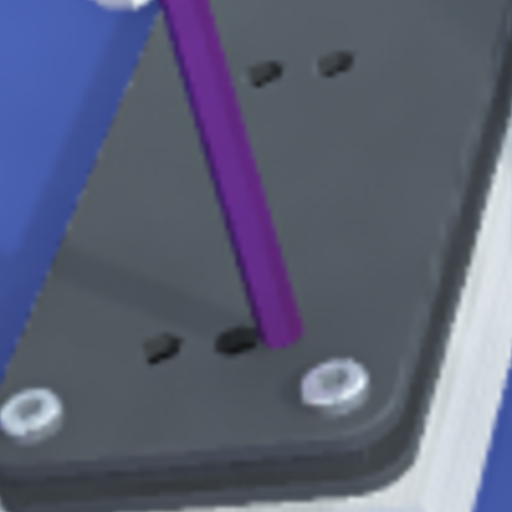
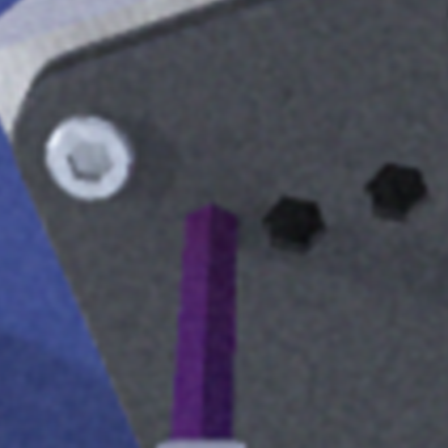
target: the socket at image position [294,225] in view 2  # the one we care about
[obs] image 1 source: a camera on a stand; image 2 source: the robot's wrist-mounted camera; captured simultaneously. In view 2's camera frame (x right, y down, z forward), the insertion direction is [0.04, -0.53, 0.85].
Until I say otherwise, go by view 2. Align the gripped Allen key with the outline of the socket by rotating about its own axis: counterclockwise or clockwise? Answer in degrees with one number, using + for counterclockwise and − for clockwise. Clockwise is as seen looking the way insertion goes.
19
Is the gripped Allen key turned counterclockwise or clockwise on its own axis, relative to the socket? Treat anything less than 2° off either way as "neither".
Clockwise
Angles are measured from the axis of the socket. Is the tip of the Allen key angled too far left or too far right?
Too far left
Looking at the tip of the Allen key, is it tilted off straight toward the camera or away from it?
Toward
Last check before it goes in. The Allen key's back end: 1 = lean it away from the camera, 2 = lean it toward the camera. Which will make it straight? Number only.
2
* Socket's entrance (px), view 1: (236, 341)
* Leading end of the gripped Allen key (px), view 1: (282, 339)
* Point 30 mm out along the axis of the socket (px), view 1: (137, 65)
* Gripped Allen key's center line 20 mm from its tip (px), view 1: (224, 141)
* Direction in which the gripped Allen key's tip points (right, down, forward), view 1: [0.31, 0.84, 0.46]
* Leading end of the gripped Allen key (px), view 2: (211, 226)
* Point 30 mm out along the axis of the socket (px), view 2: (281, 426)
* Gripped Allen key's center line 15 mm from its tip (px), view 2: (206, 340)
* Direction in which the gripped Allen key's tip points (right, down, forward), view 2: [0.00, -0.62, 0.78]
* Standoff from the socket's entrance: 1 mm
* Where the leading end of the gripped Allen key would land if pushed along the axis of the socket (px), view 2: (212, 219)
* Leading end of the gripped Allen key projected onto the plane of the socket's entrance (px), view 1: (287, 350)
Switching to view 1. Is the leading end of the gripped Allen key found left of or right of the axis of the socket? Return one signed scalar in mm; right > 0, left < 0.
4
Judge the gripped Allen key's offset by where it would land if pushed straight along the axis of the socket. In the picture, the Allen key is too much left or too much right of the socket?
Too much right
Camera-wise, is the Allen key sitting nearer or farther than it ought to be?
nearer
